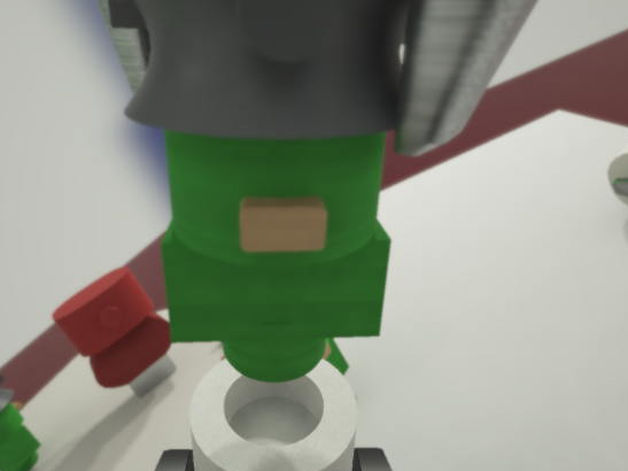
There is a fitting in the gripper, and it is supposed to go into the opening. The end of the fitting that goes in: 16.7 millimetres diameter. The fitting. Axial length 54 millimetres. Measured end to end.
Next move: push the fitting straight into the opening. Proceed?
Yes. It's lined up and straight, so guide it straight in.
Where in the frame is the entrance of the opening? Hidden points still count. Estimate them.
[273, 402]
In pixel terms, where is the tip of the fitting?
[274, 346]
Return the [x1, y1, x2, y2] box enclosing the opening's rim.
[223, 366, 323, 446]
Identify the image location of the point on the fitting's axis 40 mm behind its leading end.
[275, 94]
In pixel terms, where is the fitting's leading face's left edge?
[225, 346]
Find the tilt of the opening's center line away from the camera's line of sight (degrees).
43°
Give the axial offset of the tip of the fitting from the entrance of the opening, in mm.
12.2 mm
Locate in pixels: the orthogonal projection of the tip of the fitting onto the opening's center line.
[274, 346]
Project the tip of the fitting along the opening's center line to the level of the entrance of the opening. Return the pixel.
[273, 402]
